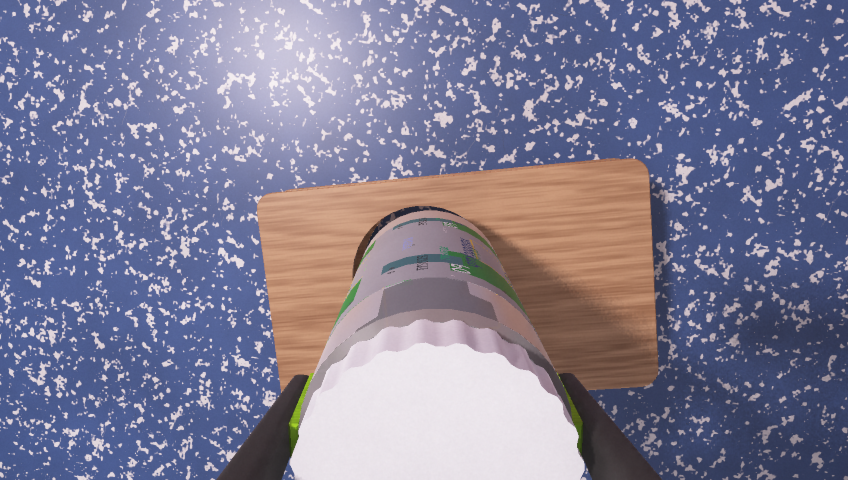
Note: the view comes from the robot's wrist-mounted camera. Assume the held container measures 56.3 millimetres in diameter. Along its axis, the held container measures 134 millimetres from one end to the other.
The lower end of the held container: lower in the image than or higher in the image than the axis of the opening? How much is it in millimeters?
3.8 mm higher
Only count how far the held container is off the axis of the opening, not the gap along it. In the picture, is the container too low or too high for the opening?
It's too high in the picture.
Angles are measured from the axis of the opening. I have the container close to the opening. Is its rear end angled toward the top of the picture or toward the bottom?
Bottom
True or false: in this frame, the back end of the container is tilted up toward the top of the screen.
False
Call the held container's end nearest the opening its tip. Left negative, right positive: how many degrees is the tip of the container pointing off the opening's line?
-5°
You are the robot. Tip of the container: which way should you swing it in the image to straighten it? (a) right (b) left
a
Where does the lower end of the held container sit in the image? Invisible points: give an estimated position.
(429, 278)
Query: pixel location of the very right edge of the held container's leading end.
(494, 278)
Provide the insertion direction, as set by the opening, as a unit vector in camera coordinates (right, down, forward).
[0.08, -0.14, 0.99]
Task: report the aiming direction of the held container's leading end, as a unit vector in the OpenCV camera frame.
[0.00, -0.21, 0.98]
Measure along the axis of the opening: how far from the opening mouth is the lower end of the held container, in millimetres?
Unclear from nearly end-on: probably 1 to 29 mm. A side view would settle it.
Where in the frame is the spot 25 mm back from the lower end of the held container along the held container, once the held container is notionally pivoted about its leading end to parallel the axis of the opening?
(425, 292)
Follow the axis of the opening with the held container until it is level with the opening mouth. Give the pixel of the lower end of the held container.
(433, 269)
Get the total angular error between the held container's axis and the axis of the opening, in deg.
6
